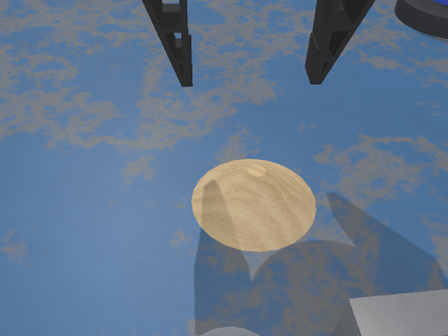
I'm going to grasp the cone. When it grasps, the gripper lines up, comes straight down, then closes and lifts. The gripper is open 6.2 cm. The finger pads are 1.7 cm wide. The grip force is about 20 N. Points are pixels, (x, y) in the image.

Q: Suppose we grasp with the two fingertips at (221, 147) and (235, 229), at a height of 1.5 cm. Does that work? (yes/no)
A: no
